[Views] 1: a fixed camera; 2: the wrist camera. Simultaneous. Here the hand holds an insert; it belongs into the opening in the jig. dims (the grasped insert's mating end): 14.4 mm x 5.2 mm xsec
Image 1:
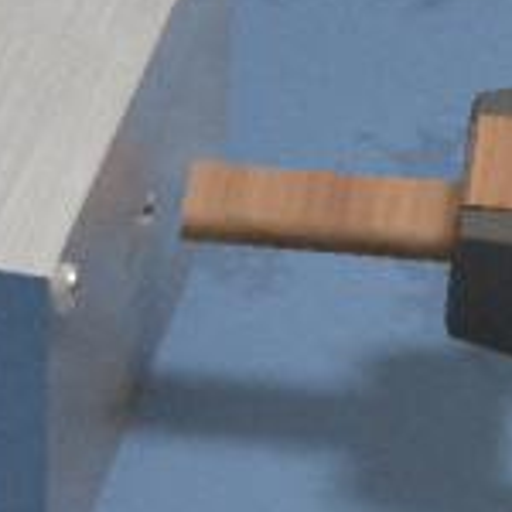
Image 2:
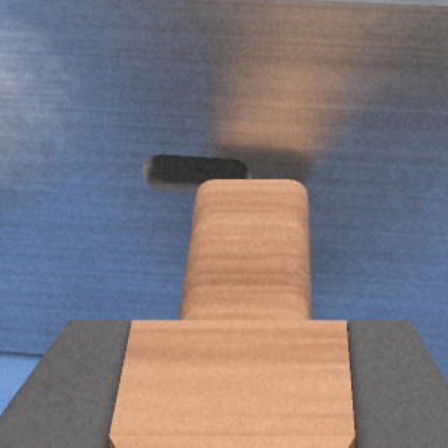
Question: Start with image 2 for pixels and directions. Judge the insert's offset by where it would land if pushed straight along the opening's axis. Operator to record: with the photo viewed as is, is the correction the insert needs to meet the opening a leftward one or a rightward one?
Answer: Leftward
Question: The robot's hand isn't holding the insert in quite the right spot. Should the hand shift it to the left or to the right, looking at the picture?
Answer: It should shift it to the left.
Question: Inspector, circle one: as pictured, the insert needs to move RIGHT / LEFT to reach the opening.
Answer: Left
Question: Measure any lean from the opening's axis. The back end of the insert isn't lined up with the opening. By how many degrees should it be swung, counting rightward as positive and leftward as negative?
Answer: -6°
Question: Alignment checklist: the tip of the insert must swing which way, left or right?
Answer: right
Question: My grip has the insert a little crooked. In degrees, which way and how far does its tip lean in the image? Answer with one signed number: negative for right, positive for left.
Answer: 6°
